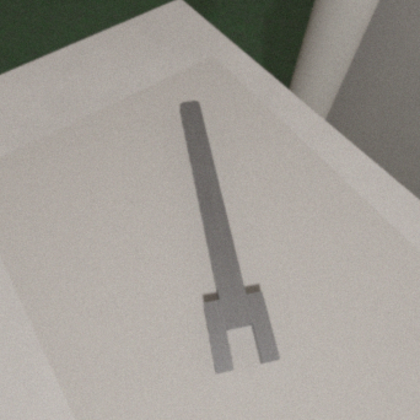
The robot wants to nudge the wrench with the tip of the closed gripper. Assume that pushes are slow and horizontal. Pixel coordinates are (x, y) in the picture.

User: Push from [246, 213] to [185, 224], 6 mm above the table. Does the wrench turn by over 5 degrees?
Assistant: Yes.
